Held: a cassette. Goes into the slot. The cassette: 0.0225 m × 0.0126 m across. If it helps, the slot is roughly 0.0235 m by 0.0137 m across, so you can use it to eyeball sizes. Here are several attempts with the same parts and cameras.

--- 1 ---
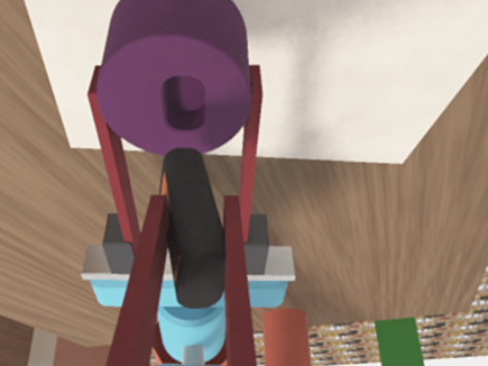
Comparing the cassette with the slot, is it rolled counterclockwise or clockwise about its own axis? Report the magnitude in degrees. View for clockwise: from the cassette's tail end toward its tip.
clockwise, 12 degrees

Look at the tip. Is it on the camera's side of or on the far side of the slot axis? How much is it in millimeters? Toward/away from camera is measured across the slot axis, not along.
far side, 7 mm

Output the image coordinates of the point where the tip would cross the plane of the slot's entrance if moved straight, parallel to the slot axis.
(182, 122)

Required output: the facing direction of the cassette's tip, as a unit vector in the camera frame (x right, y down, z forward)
[-0.17, -0.72, 0.67]

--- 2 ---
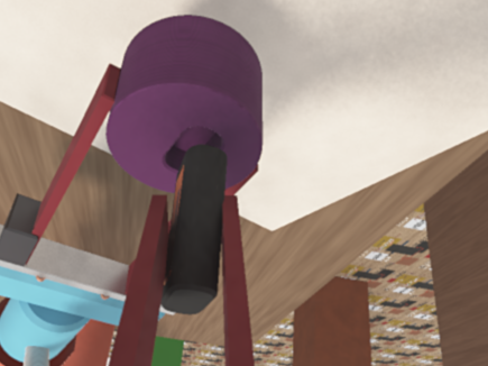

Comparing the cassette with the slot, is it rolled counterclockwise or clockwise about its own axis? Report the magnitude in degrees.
counterclockwise, 15 degrees

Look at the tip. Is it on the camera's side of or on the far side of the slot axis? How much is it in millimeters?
camera's side, 5 mm

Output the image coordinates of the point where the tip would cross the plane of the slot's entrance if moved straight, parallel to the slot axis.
(203, 142)

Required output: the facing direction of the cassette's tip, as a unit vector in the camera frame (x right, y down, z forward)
[0.08, -0.89, 0.45]

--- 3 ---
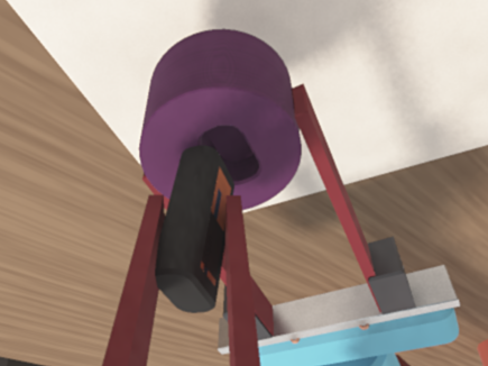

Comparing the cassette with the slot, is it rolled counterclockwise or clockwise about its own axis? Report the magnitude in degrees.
clockwise, 6 degrees

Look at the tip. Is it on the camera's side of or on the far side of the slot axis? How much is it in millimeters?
far side, 3 mm

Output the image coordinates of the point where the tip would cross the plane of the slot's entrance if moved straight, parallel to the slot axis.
(209, 164)

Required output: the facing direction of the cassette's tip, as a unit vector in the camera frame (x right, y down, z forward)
[0.16, -0.81, 0.56]

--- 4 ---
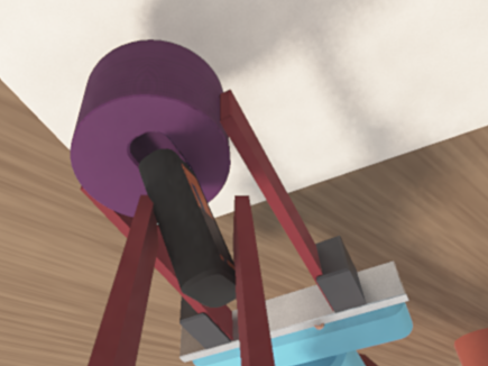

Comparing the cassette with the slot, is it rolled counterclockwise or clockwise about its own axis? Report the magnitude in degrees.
0 degrees

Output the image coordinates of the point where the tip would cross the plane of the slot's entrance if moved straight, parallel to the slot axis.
(167, 162)

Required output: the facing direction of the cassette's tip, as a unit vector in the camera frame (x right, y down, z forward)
[-0.32, -0.79, 0.52]

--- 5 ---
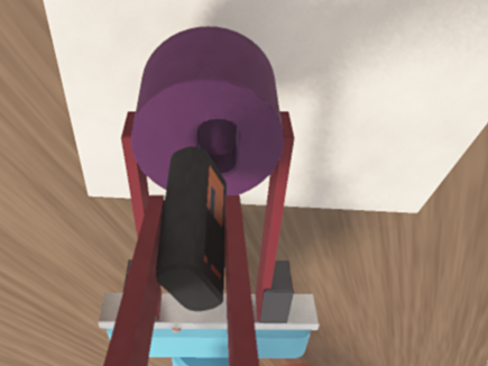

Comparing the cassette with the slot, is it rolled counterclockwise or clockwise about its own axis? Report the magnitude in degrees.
counterclockwise, 26 degrees

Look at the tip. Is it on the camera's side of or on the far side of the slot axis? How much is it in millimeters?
camera's side, 1 mm

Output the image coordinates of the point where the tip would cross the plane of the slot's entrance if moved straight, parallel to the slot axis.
(200, 146)

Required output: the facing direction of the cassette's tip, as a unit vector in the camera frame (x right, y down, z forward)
[0.05, -0.78, 0.62]

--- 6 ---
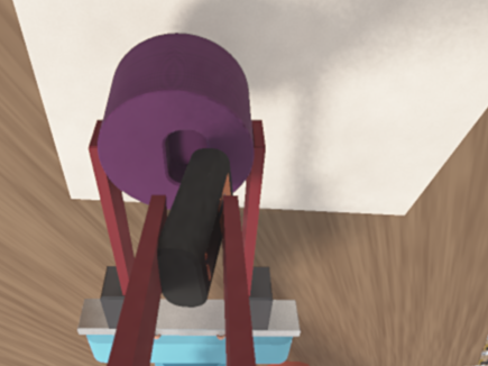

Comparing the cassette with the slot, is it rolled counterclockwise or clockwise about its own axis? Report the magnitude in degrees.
counterclockwise, 8 degrees

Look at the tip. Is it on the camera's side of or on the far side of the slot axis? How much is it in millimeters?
0 mm

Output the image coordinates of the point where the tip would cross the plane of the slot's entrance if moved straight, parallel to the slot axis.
(212, 161)

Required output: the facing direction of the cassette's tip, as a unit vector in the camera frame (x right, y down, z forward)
[0.20, -0.70, 0.69]

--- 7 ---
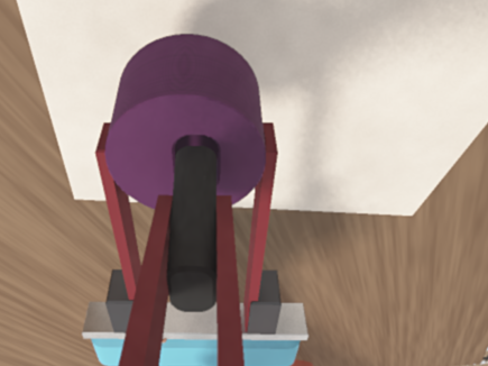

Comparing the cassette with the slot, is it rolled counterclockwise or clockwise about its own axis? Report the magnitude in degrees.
0 degrees

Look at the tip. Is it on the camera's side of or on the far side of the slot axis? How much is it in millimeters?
0 mm

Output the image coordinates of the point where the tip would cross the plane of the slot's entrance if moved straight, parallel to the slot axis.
(196, 165)

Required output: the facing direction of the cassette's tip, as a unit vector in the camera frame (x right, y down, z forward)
[0.01, -0.80, 0.60]

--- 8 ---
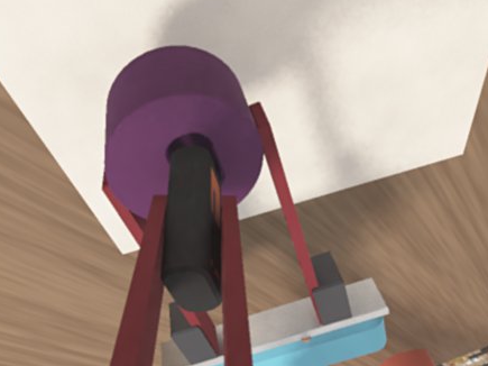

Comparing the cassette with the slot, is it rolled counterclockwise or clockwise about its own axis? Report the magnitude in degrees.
clockwise, 4 degrees

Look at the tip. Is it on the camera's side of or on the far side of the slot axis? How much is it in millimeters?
0 mm

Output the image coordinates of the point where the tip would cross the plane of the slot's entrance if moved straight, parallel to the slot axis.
(195, 166)

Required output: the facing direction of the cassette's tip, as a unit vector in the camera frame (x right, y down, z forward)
[0.01, -0.80, 0.60]
